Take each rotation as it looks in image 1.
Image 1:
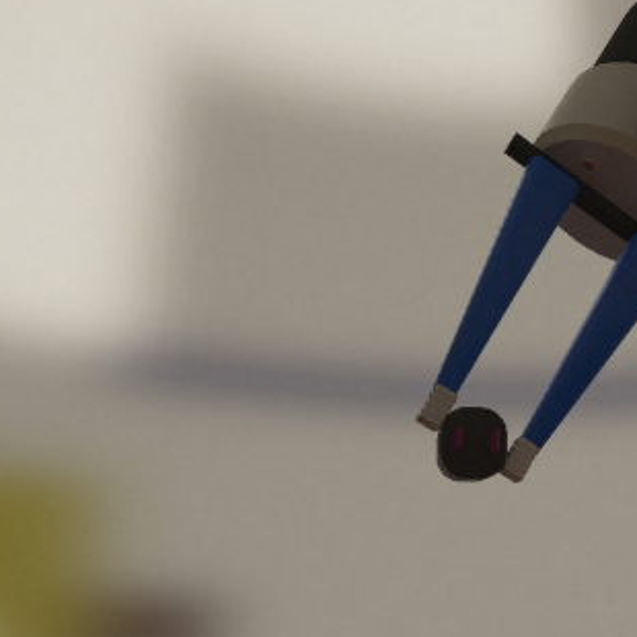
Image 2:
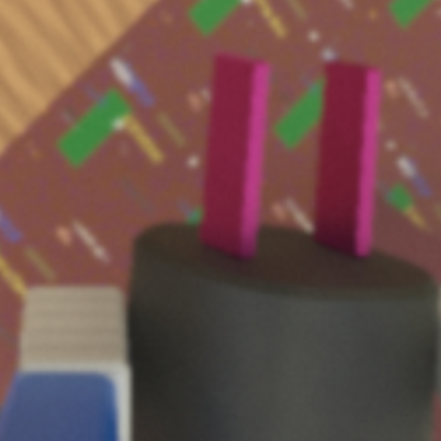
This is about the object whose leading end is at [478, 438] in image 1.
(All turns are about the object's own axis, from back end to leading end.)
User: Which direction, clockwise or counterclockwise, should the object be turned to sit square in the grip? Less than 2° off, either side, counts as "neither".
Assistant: Clockwise

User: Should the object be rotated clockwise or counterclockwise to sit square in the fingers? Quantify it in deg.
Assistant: 30° clockwise
